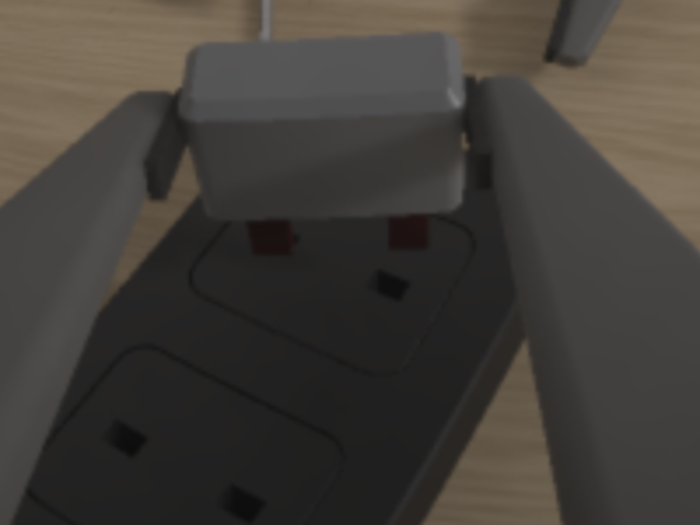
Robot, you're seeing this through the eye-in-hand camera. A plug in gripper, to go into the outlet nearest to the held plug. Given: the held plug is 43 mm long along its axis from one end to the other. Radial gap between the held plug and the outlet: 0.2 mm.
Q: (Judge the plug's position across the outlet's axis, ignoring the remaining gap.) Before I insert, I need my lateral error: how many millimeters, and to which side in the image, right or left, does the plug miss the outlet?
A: 2 mm, right
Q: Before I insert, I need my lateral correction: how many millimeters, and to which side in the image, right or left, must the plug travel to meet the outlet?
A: 2 mm, left
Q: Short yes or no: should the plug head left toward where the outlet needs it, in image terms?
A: Yes
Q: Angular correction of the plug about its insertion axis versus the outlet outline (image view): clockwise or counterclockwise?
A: clockwise
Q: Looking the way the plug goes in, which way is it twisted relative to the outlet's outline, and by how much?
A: Counterclockwise, 29°
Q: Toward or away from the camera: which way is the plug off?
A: Toward the camera
